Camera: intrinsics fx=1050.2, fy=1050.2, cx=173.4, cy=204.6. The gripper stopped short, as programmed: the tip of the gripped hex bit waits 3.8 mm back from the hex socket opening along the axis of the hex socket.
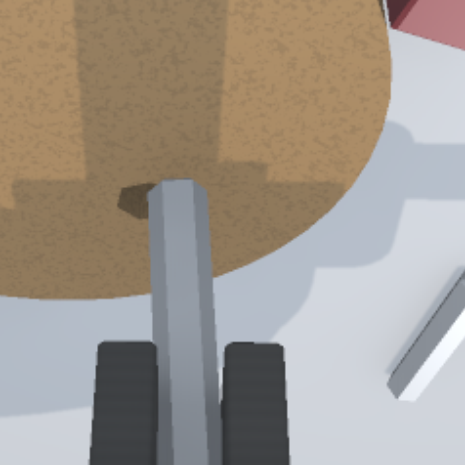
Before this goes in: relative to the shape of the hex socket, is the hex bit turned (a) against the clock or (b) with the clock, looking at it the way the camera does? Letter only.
b
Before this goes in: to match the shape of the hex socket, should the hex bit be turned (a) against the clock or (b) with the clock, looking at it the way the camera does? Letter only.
a
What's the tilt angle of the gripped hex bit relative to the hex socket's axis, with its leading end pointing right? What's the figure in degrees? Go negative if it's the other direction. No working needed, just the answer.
-4
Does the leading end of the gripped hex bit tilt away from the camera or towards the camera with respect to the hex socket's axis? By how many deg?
Towards, 12°
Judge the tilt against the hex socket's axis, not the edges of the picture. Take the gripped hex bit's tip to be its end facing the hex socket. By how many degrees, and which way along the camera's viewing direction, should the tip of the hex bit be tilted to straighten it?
12° away from the camera
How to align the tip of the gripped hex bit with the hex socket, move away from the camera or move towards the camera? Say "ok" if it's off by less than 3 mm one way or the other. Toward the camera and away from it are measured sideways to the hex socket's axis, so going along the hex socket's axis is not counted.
Away
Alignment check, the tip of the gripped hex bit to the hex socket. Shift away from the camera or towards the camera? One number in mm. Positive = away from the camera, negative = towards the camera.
7.8
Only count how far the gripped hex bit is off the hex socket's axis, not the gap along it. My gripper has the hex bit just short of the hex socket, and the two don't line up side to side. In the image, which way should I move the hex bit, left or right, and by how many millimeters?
Left, 4.1 mm
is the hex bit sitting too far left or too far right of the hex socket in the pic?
too far right
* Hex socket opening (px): (145, 201)
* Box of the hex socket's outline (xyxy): [117, 182, 174, 219]
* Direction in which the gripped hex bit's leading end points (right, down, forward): [-0.04, -0.90, 0.43]
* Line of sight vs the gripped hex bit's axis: 64°
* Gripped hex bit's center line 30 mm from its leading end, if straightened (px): (172, 397)
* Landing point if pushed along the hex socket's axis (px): (177, 166)
